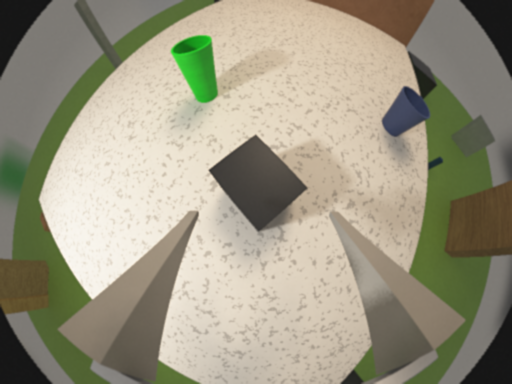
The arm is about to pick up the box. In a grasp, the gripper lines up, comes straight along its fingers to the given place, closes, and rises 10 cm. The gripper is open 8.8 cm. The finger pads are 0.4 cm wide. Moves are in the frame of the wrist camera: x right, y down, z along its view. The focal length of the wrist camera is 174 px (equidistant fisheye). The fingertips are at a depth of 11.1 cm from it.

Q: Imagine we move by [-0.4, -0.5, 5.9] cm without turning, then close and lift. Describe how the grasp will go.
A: It slips out as the fingers close.
